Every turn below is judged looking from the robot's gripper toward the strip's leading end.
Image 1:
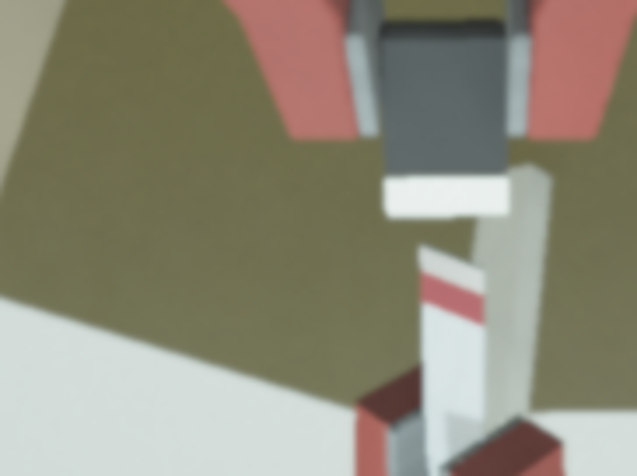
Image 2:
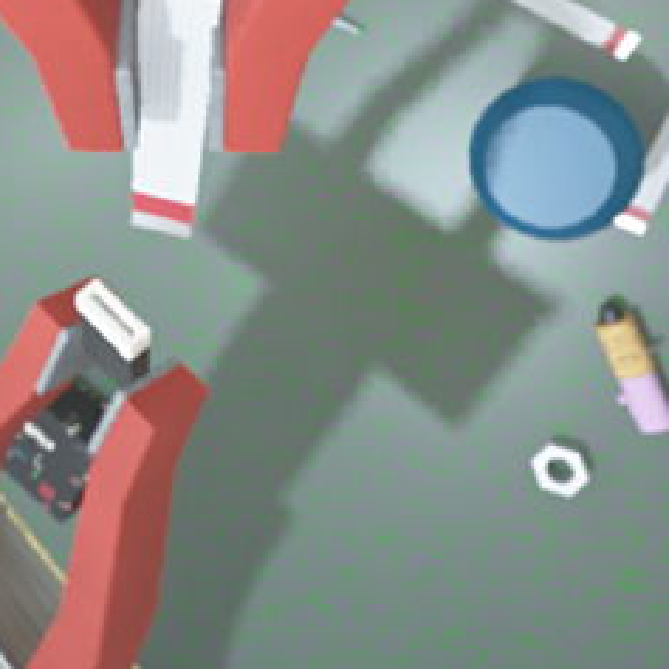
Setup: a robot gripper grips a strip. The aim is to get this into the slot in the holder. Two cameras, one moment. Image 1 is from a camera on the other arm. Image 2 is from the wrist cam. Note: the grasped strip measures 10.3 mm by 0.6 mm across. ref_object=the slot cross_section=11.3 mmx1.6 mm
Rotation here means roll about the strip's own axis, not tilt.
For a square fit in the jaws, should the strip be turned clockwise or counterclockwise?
counterclockwise
